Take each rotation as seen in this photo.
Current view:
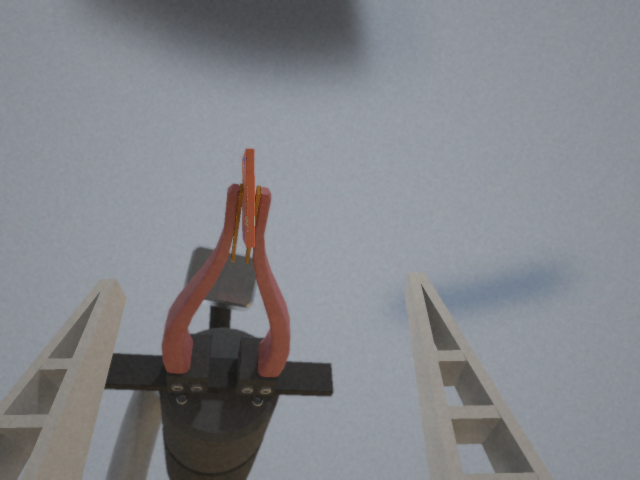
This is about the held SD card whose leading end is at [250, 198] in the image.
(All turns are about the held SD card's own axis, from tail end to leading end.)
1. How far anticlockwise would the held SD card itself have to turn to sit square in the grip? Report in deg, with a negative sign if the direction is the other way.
-6
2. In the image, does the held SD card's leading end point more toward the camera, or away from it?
Toward
